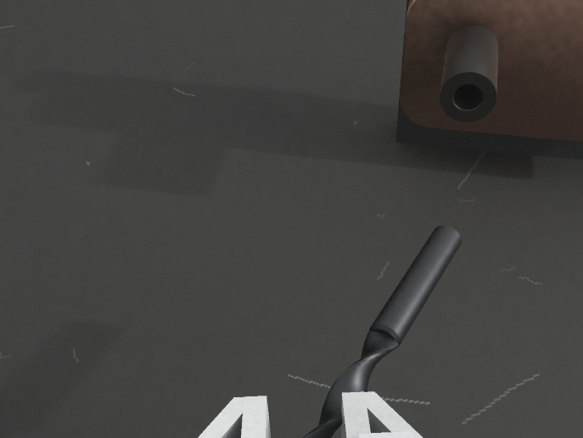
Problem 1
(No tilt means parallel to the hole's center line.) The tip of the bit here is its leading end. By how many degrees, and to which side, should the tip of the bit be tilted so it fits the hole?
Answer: 18° to the left
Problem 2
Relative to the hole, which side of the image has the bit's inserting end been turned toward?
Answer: Right
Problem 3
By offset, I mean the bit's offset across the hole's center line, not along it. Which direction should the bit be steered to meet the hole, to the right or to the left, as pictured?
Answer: It should be steered to the right.
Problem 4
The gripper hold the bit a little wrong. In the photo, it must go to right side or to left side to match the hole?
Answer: Right side
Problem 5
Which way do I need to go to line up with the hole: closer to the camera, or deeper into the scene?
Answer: Closer to the camera.
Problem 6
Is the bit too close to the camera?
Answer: No.
